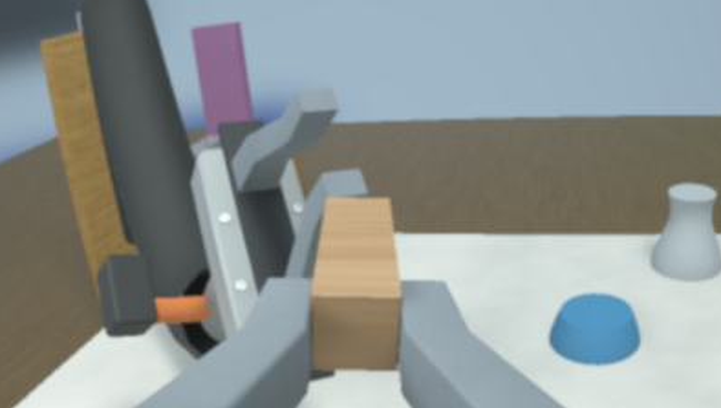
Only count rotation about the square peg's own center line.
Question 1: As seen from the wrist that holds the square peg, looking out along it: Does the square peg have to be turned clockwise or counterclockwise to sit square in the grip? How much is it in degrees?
0 degrees
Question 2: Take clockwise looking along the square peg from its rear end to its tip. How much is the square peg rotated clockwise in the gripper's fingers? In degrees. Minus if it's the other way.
0
